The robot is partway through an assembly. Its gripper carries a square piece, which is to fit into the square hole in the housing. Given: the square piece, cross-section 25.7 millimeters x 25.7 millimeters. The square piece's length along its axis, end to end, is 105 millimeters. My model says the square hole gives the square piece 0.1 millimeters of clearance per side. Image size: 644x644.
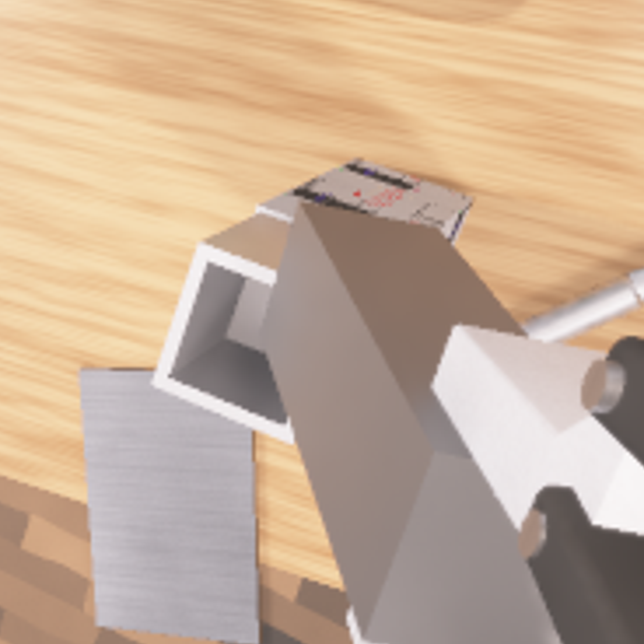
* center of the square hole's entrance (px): [246, 344]
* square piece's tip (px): [346, 281]
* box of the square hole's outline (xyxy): [168, 260, 330, 426]
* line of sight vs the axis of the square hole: 21°
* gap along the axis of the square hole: 8 mm
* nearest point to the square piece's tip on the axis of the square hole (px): [233, 353]
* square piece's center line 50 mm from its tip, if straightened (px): [268, 342]
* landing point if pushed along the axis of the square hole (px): [357, 273]
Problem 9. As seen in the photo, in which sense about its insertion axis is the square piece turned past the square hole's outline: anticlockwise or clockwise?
anticlockwise
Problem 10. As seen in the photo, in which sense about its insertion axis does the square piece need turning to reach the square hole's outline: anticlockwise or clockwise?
clockwise
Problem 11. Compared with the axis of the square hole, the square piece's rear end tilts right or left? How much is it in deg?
right, 24°
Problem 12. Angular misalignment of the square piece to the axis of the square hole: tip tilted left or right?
left
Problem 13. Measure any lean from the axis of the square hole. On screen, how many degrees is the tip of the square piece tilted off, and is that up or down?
6°, up
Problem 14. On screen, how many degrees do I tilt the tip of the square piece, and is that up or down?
6°, down
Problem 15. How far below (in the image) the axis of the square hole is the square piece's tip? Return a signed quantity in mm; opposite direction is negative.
-16
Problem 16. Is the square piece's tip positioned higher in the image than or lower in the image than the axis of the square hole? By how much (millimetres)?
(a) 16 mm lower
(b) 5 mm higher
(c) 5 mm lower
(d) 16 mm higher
d
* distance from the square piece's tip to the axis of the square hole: 26 mm
